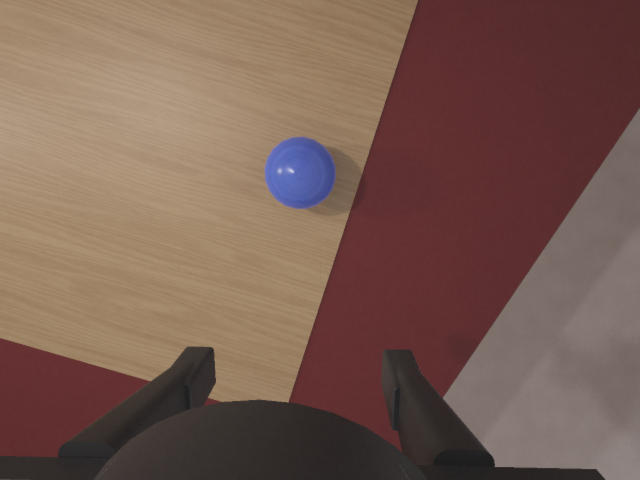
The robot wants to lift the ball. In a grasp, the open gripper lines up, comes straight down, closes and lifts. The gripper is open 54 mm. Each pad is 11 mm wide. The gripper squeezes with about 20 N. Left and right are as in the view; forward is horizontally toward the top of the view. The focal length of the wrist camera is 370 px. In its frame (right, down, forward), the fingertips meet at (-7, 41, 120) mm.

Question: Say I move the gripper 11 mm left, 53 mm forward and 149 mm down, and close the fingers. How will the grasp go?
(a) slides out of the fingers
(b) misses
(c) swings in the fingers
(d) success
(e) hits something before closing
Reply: d
